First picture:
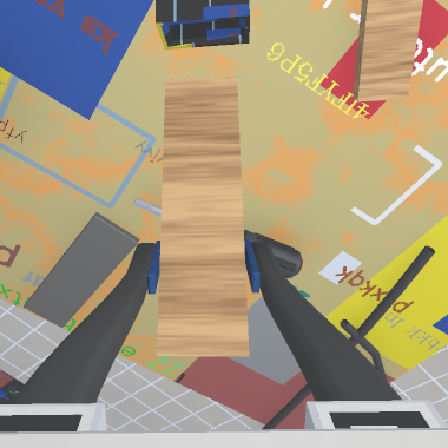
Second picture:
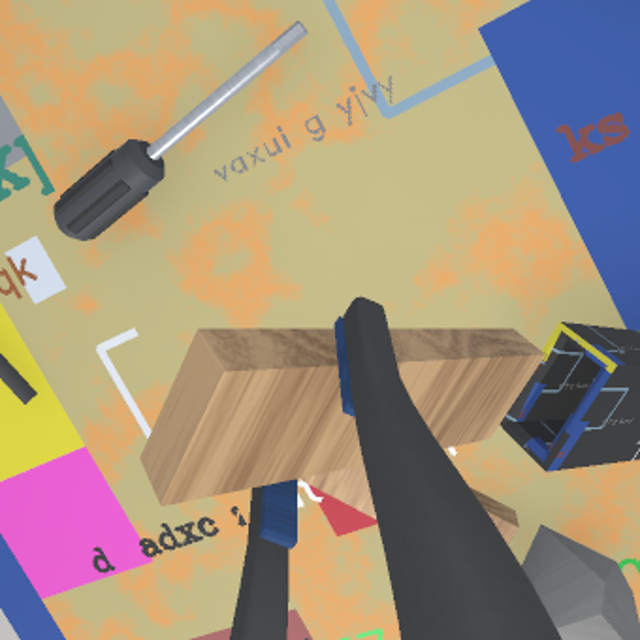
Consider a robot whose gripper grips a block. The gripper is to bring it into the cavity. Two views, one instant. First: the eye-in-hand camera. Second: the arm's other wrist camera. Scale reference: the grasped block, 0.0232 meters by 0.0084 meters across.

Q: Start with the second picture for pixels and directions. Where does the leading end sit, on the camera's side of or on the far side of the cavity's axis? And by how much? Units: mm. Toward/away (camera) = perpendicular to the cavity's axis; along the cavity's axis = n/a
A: 0.9 mm to the far side
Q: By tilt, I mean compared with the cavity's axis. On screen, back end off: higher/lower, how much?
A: Lower, 3°
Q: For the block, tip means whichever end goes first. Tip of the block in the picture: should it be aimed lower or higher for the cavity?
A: lower
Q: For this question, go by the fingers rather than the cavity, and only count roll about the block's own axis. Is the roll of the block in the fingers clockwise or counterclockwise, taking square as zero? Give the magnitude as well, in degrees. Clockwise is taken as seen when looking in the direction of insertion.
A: 5° counterclockwise
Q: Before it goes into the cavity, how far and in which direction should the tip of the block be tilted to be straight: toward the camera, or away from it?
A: 4° toward the camera
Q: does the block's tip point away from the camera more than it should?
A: yes
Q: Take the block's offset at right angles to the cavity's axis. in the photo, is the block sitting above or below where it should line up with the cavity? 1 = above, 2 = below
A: 1
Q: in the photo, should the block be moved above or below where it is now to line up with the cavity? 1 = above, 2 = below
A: 2
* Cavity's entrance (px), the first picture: (204, 33)
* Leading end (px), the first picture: (202, 85)
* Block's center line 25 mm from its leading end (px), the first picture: (202, 154)
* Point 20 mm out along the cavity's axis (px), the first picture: (205, 87)
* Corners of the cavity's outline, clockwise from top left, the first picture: (166, 28), (240, 22), (240, 39), (171, 44)
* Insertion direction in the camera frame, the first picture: [-0.01, -0.97, 0.26]
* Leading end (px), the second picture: (502, 384)
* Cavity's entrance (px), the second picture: (552, 395)
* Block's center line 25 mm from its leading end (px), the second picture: (432, 391)
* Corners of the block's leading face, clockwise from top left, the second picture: (514, 328), (545, 354), (490, 439), (462, 410)
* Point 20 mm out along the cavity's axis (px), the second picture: (500, 396)
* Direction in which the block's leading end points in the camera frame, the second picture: [0.76, 0.14, 0.63]
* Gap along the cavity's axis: 17.8 mm
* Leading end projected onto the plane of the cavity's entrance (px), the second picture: (547, 384)
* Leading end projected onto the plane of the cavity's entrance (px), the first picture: (201, 38)
